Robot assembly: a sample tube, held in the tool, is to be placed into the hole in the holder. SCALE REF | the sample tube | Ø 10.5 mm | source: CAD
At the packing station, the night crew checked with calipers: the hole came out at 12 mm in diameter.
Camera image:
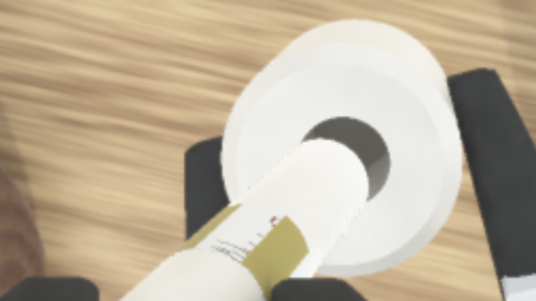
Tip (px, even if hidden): (324, 181)
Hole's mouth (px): (343, 162)
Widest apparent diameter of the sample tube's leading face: 82 px
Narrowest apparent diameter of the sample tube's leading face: 76 px
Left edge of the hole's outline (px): (296, 160)
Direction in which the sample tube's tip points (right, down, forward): [0.34, -0.24, 0.91]

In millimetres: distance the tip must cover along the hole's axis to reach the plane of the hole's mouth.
Unclear when looking along the axis: roughly 13 to 28 mm. A side view would help.
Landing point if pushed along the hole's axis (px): (335, 153)
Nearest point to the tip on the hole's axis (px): (333, 191)
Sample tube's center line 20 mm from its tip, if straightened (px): (307, 229)

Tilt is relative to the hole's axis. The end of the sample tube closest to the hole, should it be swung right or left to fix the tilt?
It should be swung left.

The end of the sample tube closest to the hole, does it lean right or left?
It leans right.

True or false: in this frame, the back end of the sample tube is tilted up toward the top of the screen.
False

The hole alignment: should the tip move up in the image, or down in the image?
Down
